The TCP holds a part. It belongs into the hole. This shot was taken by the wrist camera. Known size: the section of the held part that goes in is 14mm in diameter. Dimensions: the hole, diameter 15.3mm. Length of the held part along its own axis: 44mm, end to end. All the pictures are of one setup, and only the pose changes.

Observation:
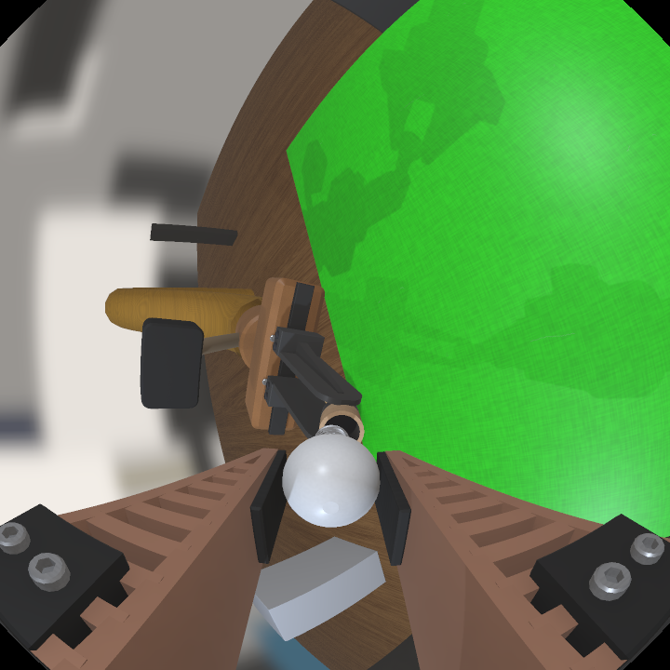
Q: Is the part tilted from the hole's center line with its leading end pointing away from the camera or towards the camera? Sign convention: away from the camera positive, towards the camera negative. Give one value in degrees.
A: 0

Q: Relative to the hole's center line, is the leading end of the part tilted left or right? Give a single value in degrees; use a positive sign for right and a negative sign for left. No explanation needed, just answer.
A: 0
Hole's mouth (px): (341, 432)
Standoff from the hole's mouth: 8.4 mm

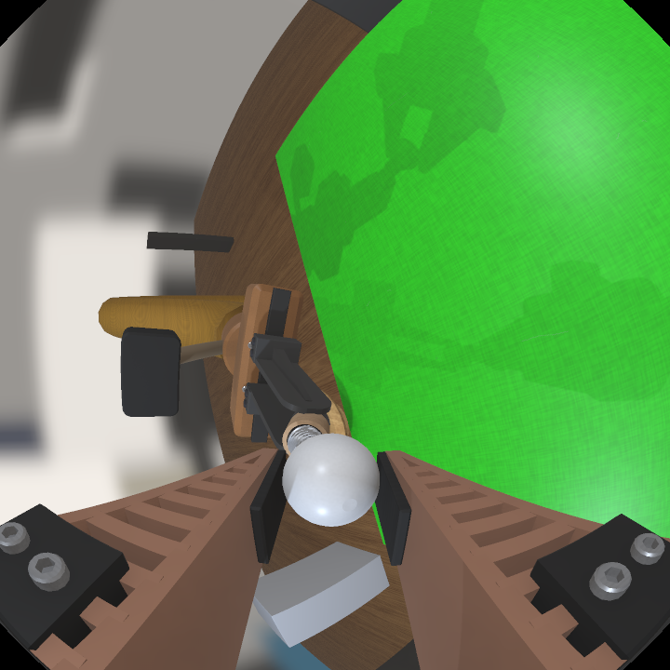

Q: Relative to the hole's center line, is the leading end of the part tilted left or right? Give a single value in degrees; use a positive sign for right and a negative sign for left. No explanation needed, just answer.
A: -19
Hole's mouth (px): (305, 442)
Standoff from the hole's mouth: 4.2 mm

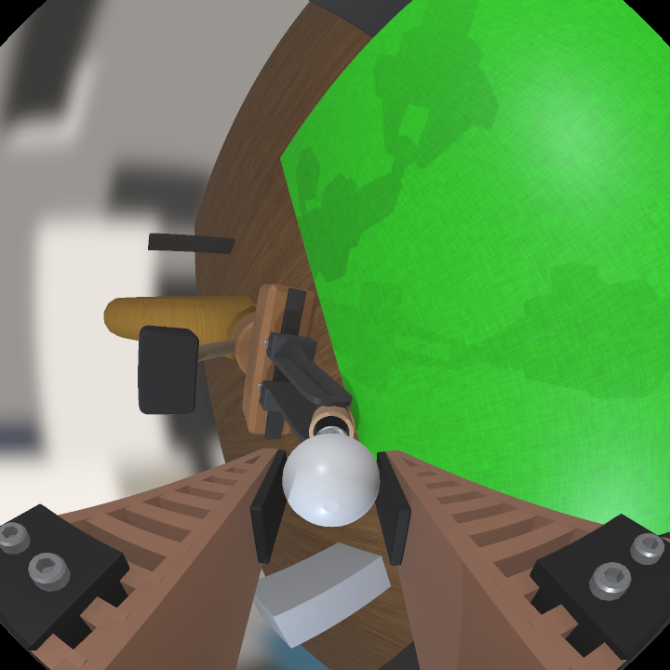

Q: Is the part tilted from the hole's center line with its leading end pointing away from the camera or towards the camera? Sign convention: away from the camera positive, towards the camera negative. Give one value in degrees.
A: 0

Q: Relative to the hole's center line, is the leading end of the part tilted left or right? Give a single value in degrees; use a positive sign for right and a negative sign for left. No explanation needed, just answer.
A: 0
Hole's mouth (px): (331, 433)
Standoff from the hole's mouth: 10.1 mm

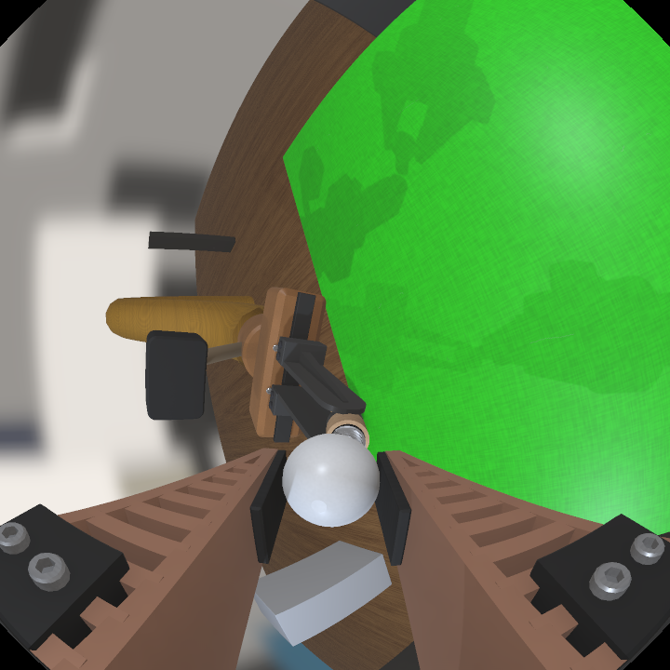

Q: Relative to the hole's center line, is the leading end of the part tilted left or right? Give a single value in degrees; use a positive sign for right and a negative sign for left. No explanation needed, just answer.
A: 12
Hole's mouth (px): (347, 440)
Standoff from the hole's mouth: 11.2 mm

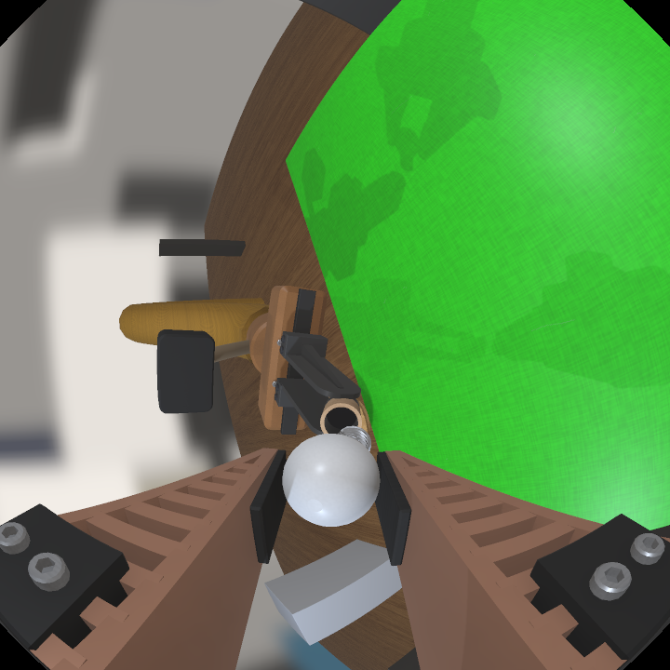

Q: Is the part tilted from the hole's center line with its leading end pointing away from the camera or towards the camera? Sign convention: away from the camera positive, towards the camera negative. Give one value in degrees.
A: -1

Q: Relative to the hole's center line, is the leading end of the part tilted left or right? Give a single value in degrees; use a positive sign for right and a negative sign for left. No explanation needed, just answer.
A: 13
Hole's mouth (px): (341, 423)
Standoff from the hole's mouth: 19.5 mm

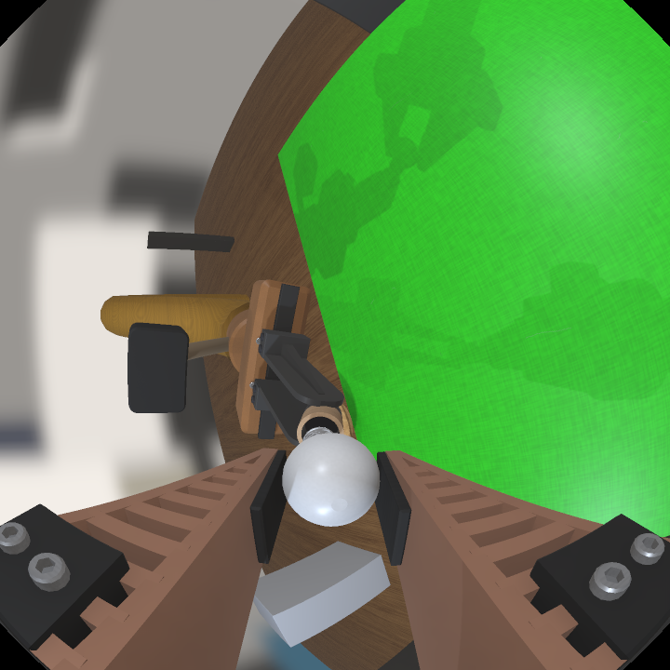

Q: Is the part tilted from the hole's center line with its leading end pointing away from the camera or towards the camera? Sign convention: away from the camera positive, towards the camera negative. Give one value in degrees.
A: 2

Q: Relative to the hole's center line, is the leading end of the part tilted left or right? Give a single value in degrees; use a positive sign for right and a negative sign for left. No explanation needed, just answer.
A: -9
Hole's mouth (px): (320, 434)
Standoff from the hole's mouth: 4.0 mm
